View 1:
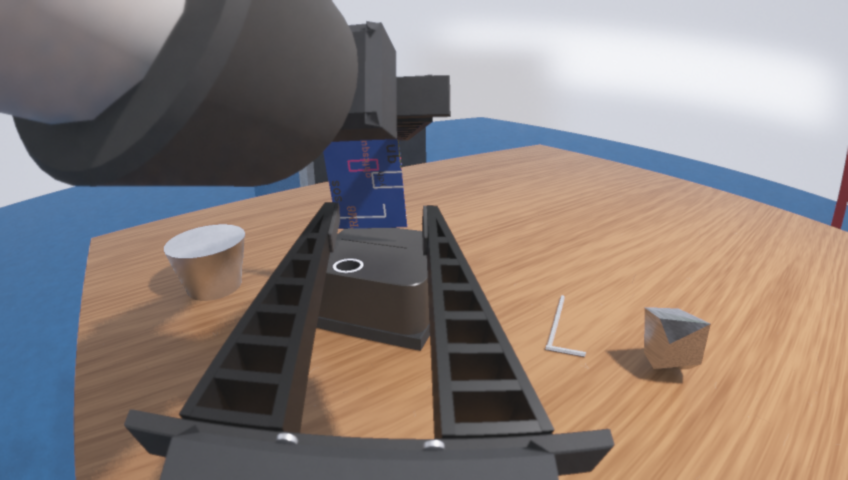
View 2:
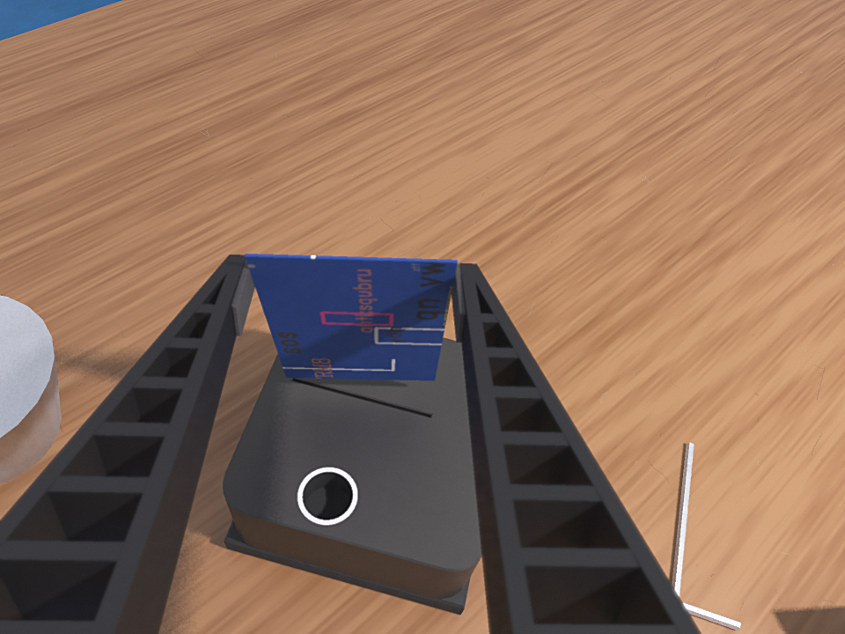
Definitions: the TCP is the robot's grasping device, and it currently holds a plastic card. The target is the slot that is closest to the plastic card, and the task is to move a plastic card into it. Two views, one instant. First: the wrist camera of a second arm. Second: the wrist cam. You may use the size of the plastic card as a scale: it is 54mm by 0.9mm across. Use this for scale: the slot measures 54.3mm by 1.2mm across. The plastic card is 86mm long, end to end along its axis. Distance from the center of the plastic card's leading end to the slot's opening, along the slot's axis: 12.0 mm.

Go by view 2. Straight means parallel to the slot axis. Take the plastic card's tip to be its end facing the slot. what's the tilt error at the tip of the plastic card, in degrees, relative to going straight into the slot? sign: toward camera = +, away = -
-9°
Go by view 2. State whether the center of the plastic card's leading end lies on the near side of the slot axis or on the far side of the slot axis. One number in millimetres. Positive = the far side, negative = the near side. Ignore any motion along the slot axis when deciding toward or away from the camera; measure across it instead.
1
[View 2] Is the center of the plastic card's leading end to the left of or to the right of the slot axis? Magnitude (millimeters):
0 mm
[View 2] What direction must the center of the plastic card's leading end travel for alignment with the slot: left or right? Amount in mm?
0 mm
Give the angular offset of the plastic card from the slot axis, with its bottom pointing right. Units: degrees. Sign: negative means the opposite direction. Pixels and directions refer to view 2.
2
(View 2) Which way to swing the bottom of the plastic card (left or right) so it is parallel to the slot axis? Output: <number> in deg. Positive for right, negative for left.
-2
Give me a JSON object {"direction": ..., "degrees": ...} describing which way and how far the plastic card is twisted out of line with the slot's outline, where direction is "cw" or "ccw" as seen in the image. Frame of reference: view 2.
{"direction": "ccw", "degrees": 14}
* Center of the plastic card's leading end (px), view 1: (371,228)
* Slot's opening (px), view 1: (373,243)
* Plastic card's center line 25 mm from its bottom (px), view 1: (367,198)
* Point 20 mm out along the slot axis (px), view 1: (371,218)
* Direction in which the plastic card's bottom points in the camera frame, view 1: [0.07, 0.85, 0.53]
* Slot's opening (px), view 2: (361,396)
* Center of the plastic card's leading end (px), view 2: (360,378)
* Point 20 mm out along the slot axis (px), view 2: (362,369)
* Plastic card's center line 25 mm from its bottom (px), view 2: (358,351)
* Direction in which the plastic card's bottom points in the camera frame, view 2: [-0.05, 0.44, 0.90]
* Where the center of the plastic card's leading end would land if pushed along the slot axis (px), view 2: (360,394)
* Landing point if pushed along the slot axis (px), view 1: (372,242)
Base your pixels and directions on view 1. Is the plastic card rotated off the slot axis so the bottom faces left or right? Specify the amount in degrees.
Right, 4 deg
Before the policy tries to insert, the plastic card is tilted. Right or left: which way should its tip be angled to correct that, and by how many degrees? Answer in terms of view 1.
Left, 4 degrees
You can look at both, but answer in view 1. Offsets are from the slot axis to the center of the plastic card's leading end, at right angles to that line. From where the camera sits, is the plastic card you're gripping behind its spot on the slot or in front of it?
Behind
